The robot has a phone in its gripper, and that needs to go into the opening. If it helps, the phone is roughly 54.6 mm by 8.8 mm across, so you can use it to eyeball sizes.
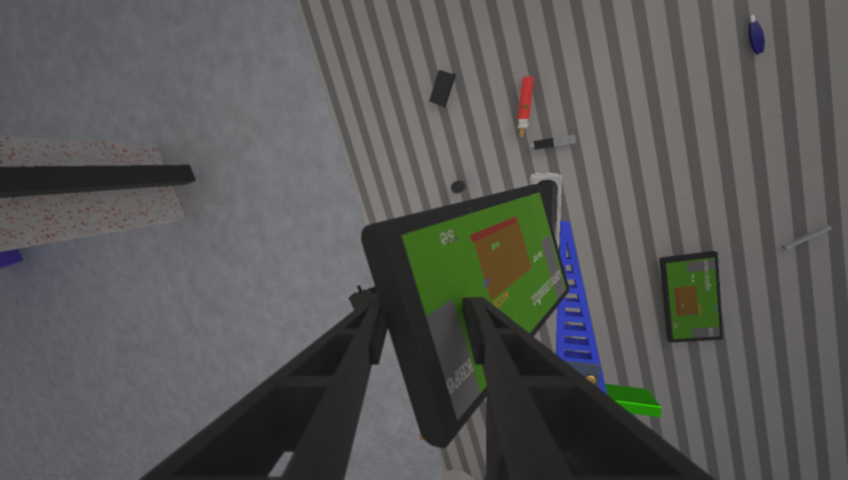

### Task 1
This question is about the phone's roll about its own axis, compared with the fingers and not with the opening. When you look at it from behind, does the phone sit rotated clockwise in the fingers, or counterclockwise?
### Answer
counterclockwise
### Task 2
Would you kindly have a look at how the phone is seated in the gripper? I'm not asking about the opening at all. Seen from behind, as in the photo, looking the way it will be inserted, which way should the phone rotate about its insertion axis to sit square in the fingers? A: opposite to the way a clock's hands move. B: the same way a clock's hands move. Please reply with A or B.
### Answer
B
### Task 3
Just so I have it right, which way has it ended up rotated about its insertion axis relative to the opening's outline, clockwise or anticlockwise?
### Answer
Anticlockwise
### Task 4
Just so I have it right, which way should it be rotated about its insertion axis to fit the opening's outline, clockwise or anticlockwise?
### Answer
Clockwise
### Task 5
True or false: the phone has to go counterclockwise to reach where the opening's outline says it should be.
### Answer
False.
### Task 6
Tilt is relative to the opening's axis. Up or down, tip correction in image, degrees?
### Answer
Down 1.6°
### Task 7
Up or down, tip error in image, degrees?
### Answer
Up 1.6°
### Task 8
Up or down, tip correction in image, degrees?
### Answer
Down 1.6°
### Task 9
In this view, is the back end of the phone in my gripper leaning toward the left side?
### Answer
Yes
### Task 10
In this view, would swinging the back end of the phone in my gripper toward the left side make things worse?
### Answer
Yes
